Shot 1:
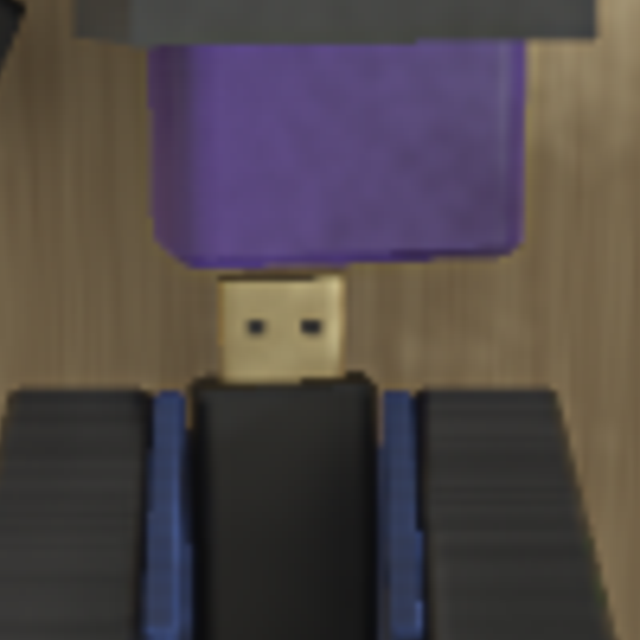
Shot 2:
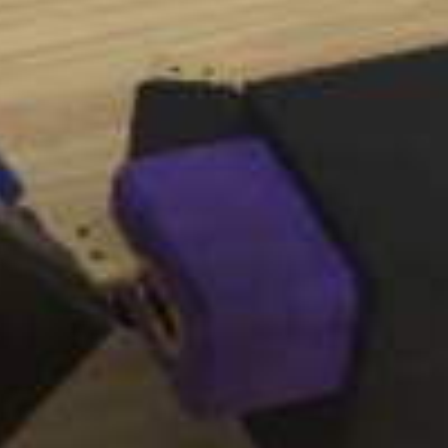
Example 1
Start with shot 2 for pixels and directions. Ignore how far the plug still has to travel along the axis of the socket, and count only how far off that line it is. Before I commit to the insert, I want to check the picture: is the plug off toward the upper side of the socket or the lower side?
It's off toward the upper side in the picture.
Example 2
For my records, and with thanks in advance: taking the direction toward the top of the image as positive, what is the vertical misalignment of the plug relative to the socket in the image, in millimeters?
+6 mm
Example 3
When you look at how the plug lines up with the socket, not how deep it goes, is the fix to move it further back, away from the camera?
No
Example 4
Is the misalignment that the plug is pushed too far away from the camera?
Yes
